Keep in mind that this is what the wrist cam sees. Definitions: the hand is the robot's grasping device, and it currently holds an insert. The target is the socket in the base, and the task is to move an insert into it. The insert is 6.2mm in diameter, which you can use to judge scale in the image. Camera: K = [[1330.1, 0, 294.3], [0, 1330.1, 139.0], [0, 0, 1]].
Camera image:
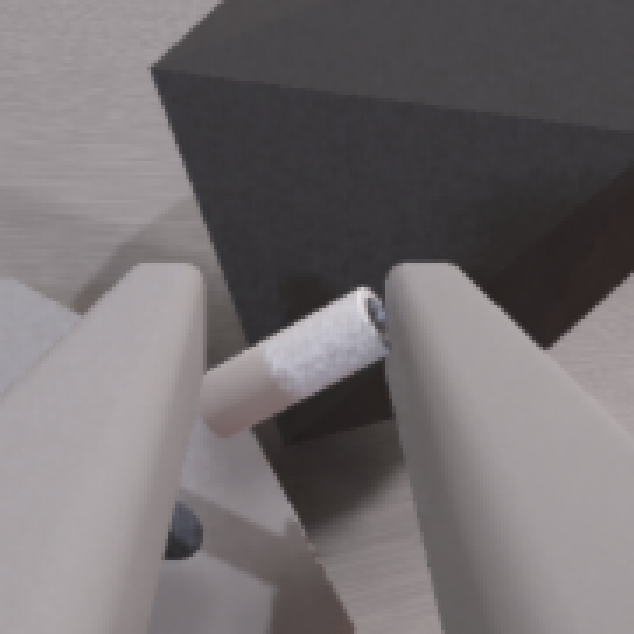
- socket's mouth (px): x=164, y=526
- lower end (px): x=213, y=407
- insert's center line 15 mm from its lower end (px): x=348, y=335
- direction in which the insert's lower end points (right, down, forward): [-0.81, 0.49, 0.32]
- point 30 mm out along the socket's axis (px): x=280, y=286
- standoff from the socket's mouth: 12.0 mm
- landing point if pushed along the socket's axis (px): x=171, y=495
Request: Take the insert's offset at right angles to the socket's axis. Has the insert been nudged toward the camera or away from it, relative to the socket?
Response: Away from it
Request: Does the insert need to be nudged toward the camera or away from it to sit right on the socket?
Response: Toward it
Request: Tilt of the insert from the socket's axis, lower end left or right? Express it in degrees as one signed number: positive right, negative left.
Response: -32
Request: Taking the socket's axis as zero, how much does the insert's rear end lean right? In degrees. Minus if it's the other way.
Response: 32
